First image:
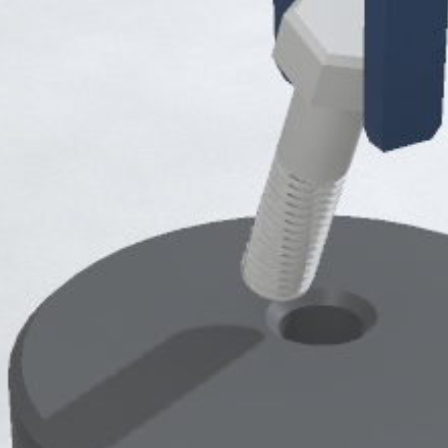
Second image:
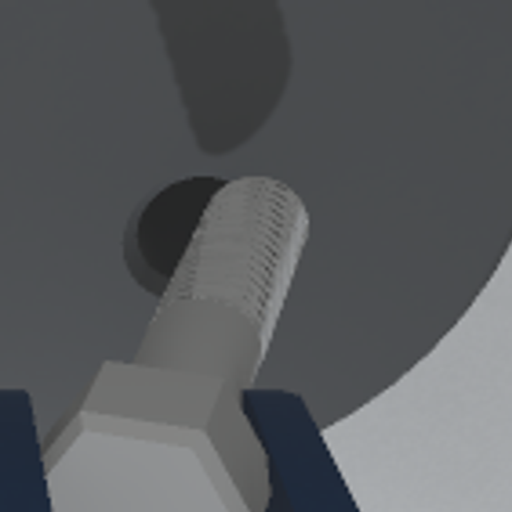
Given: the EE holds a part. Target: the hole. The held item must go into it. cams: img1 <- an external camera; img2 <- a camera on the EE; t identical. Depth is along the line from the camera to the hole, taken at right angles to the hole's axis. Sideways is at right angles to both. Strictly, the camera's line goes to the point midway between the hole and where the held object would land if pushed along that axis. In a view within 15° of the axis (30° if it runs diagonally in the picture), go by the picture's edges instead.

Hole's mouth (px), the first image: x=321, y=316
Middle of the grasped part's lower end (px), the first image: x=275, y=275
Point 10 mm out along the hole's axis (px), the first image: x=321, y=235
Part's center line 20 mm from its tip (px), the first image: x=315, y=150
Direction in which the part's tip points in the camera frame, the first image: [-0.13, 0.65, 0.75]
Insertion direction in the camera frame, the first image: [0.05, 0.87, 0.49]
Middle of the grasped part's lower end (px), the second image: x=256, y=221
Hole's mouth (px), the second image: x=198, y=237
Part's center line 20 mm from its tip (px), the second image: x=201, y=352
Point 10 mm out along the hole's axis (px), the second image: x=223, y=300
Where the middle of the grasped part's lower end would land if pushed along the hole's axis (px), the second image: x=243, y=192
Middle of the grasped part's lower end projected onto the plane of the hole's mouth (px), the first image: x=275, y=313

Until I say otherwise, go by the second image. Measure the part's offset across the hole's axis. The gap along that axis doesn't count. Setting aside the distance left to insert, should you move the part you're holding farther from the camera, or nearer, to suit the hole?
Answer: Farther

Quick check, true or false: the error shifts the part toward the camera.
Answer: True

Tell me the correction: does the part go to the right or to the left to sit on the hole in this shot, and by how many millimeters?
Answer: To the left, 4 millimeters
